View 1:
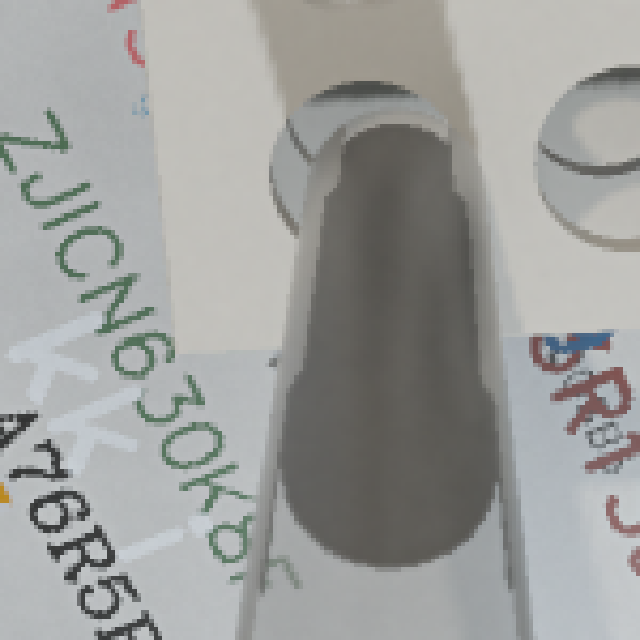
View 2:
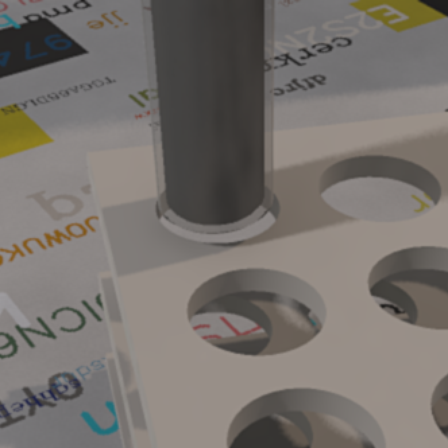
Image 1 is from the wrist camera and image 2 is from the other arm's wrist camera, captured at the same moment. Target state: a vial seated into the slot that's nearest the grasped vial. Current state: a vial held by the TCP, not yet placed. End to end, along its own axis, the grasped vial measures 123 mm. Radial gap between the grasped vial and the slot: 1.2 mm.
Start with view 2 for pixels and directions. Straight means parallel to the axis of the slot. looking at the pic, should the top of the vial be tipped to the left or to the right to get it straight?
right

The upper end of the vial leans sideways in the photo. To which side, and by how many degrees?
Left, 2°

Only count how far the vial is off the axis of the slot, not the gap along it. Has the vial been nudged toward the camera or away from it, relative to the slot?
Toward it

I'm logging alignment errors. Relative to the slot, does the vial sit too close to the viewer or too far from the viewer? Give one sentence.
It sits too close to the viewer.
